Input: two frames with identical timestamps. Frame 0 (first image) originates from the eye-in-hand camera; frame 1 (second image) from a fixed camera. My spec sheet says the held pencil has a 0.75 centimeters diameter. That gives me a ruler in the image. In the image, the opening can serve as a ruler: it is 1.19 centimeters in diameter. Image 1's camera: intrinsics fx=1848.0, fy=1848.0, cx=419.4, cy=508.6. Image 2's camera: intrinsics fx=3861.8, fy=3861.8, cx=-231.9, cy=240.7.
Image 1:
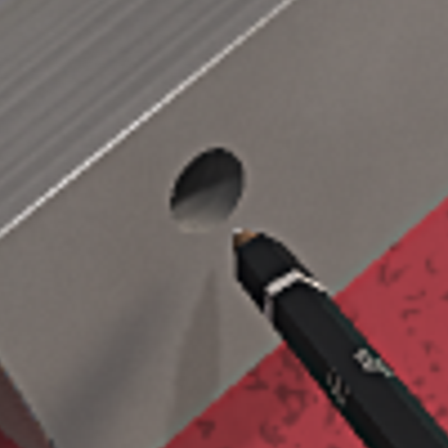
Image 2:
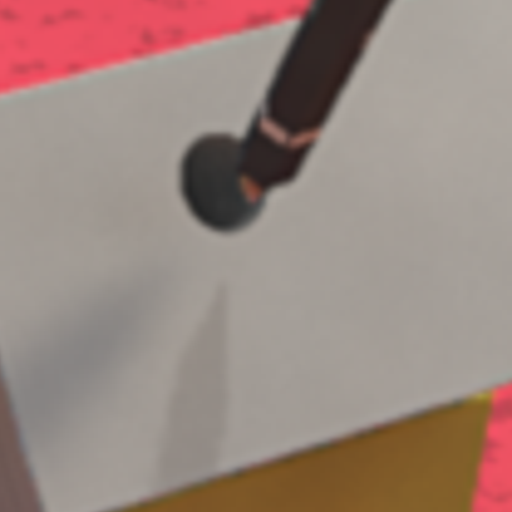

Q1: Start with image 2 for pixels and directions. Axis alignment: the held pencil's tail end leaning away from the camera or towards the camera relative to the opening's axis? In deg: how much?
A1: 15° towards

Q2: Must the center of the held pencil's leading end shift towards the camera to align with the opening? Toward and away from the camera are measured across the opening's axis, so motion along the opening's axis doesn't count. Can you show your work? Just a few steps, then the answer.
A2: Image 2: leading end at (249, 197), opening at (223, 182)
Image 1: leading end at (235, 231), opening at (208, 191)
Let g be the gap along the axis, d the offset away from image 2's camera, and s the offset downward in image 2
s ≈ 2.5 mm
In image 2 it looks 2.2 mm out along the axis: 0.56 g + 0.83 d = 2.2
In image 1 it looks 2.3 mm across the axis (down is positive): -0.94 d + 0.35 s = 2.3
Solving: g = 6.2 mm, d = -1.5 mm
Answer: No

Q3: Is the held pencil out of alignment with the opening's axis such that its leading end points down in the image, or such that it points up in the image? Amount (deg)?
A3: 17° down
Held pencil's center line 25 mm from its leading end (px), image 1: (297, 307)
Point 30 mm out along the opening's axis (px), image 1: (360, 292)
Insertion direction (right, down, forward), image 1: [-0.67, -0.50, 0.54]
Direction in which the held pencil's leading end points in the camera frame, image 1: [-0.37, -0.48, 0.80]
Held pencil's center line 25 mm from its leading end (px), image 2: (295, 107)
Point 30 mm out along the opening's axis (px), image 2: (370, 129)
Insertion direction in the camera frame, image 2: [-0.42, 0.18, 0.89]
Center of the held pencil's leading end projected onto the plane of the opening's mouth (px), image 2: (220, 206)
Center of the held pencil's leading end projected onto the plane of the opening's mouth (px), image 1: (206, 211)

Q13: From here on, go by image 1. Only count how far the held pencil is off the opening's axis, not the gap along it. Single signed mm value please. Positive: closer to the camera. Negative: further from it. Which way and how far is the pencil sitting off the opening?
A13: -1.8

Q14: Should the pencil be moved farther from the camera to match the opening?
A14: No
